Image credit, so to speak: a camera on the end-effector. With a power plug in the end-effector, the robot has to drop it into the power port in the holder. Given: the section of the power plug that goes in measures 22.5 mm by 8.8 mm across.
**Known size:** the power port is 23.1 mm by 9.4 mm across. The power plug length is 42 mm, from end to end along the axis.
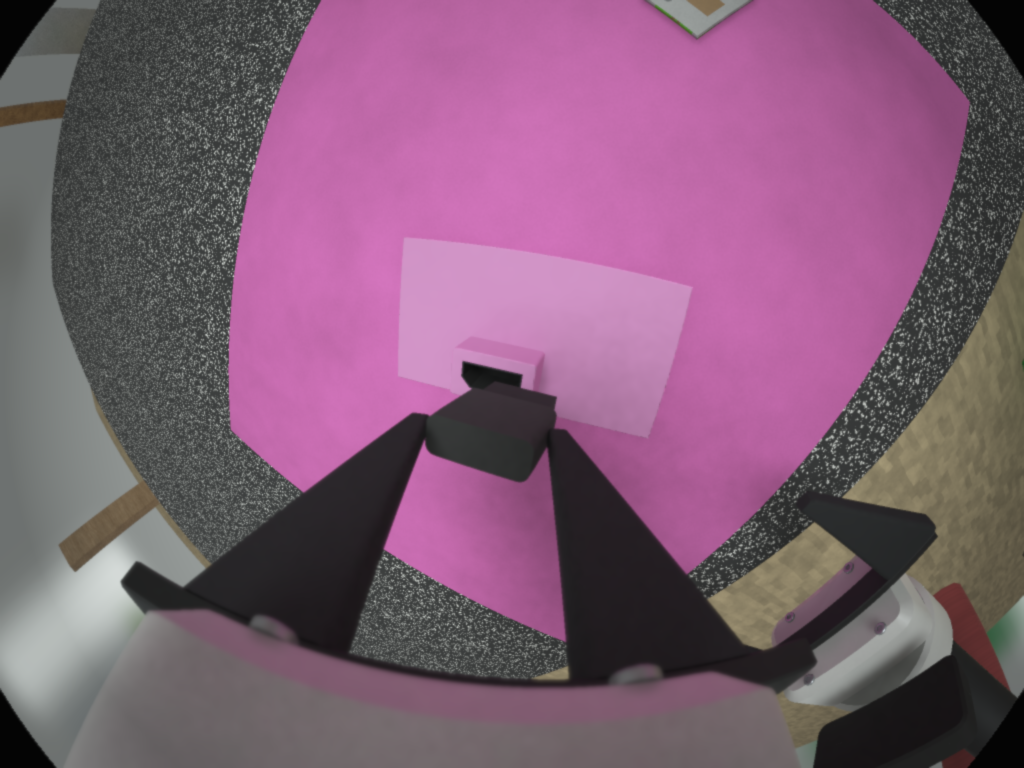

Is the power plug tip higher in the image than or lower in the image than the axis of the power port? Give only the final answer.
lower
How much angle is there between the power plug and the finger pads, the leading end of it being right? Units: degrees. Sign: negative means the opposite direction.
+18
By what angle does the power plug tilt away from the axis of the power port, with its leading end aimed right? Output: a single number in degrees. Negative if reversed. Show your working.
Leading end at (523, 400)
30 mm back along its center line: (492, 431)
If it were straight, that would be at (497, 444)
The difference has a component of 5.0 px left
At about 3.5 px/mm, that's 5.0 / 3.5 = 1.4 mm
Its tail end leans asin(1.4 / 30) = 3° that way, so its leading end points right
Final answer: +3
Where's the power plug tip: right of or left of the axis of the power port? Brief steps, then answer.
Leading end at (523, 400), power port at (490, 380)
Gap along the axis ≈ 12.7 mm
Pushed straight in, it lands at (531, 386)
Its miss has a component of 41.5 px right
Scale that way ≈ 2.54 px/mm
Offset = 41.5 / 2.54 = 16.3 mm
Final answer: right
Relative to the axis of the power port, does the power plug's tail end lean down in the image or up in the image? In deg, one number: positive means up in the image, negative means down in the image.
+7
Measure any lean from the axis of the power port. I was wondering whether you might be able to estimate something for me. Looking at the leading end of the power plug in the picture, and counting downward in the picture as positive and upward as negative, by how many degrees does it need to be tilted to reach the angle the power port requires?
-7°
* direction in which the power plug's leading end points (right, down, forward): [0.31, -0.24, 0.92]
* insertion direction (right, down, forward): [0.27, -0.37, 0.89]
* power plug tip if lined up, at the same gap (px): (479, 393)
